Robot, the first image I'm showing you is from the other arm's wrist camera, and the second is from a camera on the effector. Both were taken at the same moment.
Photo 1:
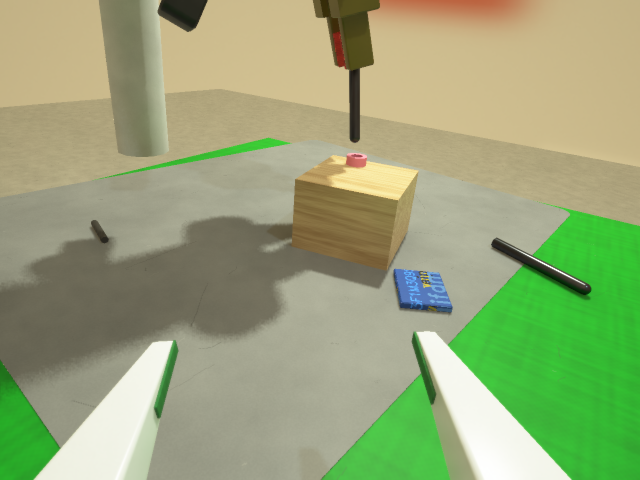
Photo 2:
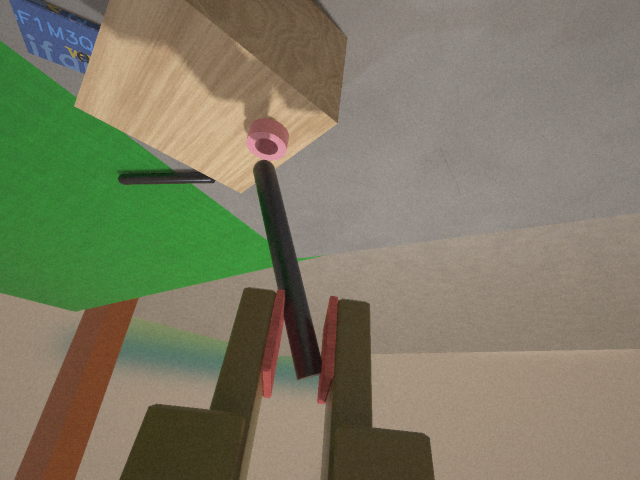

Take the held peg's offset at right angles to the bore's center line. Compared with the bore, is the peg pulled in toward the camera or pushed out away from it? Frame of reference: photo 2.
Pulled in
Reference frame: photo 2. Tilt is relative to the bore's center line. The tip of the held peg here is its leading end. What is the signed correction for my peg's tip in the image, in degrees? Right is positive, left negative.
20°
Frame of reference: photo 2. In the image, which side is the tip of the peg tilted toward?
Left
